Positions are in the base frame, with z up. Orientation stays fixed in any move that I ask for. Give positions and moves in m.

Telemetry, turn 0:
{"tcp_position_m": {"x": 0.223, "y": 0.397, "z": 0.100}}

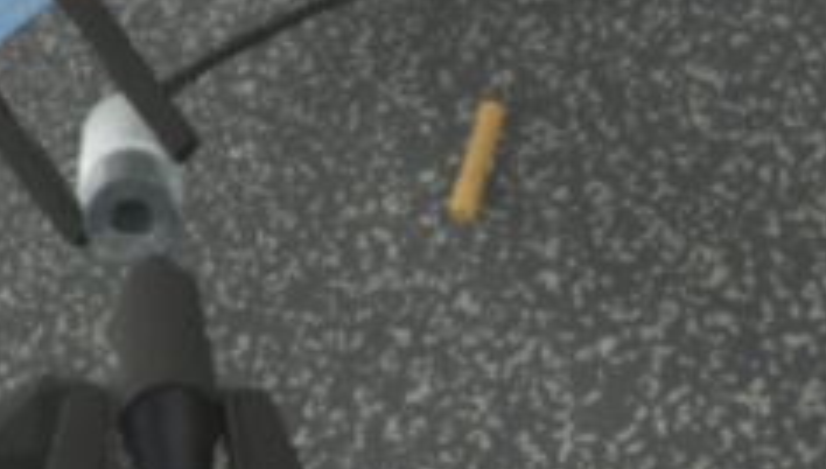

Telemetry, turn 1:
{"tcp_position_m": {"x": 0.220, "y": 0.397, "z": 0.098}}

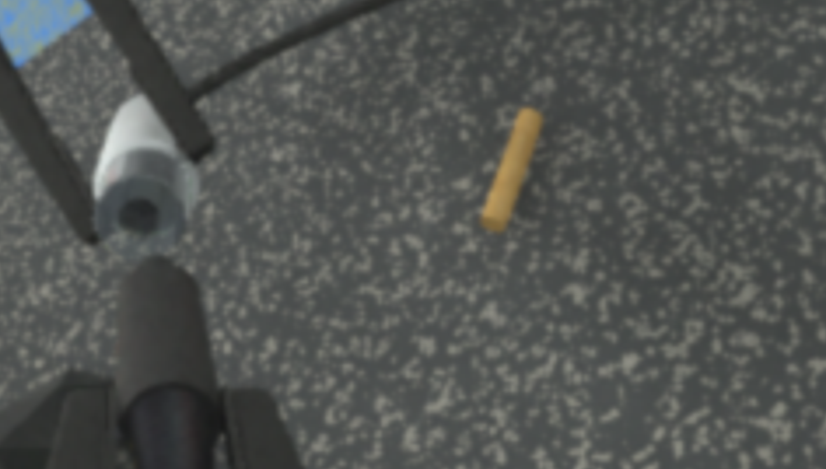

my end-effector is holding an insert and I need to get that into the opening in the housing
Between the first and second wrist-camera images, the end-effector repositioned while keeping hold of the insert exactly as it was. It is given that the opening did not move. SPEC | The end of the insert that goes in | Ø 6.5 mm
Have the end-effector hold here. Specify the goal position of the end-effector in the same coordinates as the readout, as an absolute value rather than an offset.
{"x": 0.220, "y": 0.397, "z": 0.098}

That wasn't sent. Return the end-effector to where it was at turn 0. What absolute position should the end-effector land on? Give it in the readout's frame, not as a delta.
{"x": 0.223, "y": 0.397, "z": 0.100}
